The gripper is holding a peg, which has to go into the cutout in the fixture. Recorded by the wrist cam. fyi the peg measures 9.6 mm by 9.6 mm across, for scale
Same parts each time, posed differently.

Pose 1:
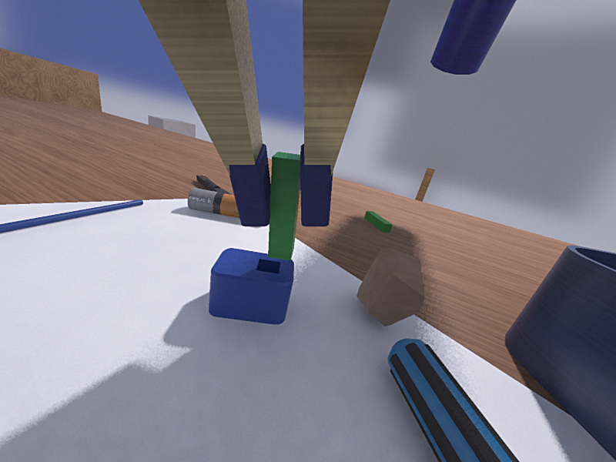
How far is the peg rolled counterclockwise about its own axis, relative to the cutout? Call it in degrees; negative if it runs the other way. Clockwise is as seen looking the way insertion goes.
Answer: -6
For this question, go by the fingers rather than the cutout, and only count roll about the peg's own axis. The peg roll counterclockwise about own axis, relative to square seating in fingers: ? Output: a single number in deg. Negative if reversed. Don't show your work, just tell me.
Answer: -5
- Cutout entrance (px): (268, 265)
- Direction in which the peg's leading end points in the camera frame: [-0.12, 0.87, 0.48]

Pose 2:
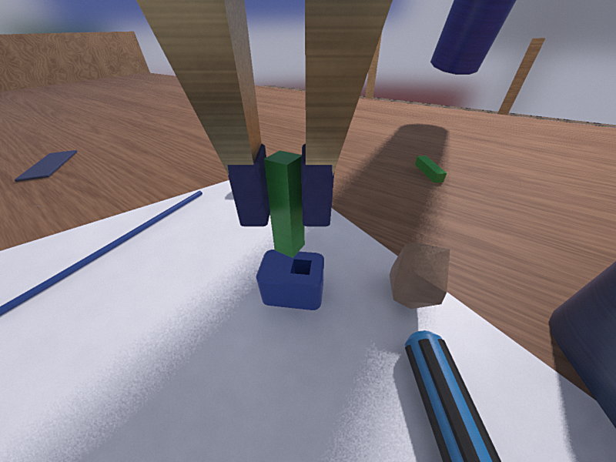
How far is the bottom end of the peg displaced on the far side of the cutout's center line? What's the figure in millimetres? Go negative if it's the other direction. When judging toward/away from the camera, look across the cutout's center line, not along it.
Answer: -6
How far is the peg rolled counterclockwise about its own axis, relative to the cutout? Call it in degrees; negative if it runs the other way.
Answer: -23
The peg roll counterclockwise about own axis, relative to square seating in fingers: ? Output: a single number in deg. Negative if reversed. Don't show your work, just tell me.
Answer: -30
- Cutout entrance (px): (301, 266)
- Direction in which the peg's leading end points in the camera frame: [0.01, 0.78, 0.62]

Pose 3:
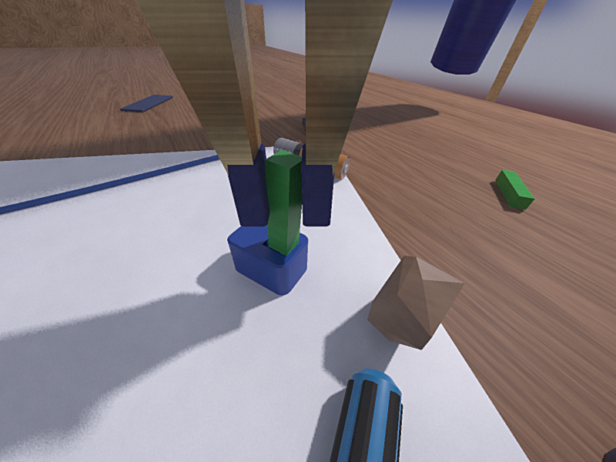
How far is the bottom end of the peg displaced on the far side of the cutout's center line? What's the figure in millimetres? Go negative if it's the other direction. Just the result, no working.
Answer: -2
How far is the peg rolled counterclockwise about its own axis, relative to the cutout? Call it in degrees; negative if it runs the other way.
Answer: 0
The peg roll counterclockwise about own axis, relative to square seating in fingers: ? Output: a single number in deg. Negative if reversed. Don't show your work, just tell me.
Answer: -31
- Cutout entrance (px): (277, 242)
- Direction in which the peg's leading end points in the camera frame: [-0.08, 0.73, 0.67]

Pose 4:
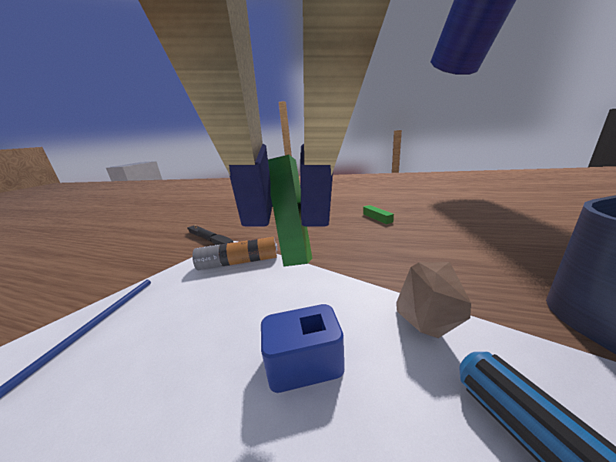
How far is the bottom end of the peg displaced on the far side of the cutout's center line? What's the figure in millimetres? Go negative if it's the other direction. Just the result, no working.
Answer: +4
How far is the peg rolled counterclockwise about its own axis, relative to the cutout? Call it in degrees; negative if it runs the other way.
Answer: -21
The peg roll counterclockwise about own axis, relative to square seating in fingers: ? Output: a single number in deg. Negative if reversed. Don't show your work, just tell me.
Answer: -12
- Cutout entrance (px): (312, 323)
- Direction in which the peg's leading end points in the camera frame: [0.17, 0.98, 0.06]

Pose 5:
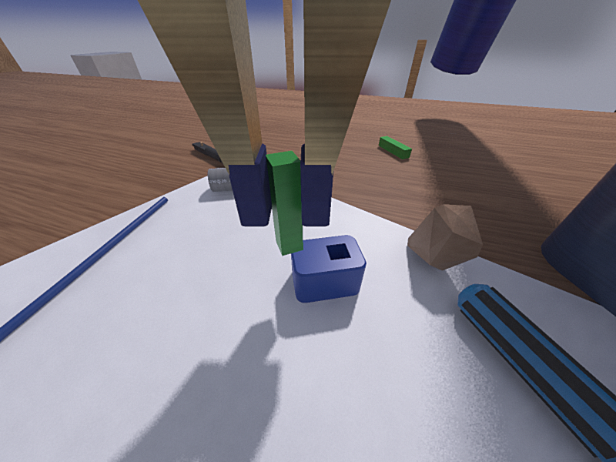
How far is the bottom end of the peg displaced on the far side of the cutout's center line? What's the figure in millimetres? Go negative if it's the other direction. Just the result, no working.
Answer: -5
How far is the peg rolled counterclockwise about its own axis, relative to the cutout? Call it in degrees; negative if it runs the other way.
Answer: +12
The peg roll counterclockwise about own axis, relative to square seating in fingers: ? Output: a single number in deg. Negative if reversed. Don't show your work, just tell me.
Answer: +22
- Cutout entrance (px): (338, 251)
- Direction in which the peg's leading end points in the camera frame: [0.00, 0.75, 0.66]

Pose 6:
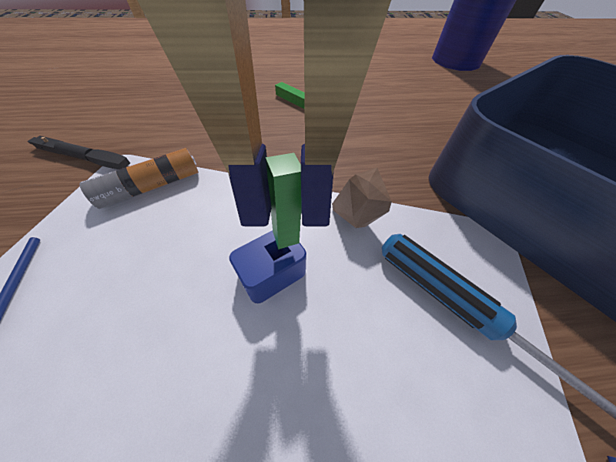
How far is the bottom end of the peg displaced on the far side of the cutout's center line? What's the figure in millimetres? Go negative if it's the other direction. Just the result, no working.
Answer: -1
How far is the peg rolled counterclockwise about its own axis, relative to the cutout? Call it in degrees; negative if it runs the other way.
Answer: -14
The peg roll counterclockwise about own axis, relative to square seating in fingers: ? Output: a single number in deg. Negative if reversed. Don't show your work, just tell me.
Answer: +20
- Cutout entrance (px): (277, 248)
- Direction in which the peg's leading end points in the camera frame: [-0.07, 0.59, 0.80]

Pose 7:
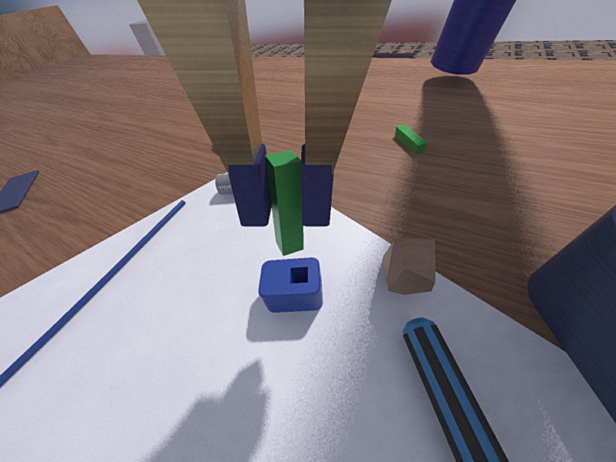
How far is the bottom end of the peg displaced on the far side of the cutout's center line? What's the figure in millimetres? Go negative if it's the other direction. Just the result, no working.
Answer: -2
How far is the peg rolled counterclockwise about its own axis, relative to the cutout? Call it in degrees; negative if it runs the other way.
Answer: +24
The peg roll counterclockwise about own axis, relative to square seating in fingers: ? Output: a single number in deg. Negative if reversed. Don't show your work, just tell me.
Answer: +24
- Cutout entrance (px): (299, 275)
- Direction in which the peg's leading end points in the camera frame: [0.00, 0.75, 0.66]

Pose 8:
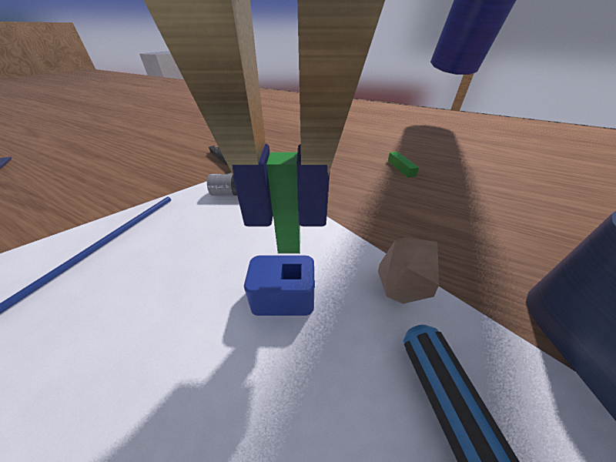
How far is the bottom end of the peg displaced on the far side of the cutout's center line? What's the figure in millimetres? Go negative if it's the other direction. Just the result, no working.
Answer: 0
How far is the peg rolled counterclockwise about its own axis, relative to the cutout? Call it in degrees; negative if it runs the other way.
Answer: 0
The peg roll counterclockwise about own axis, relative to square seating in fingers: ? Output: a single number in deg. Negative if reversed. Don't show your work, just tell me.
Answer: 0
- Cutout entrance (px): (291, 271)
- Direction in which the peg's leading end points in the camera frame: [0.00, 0.75, 0.66]
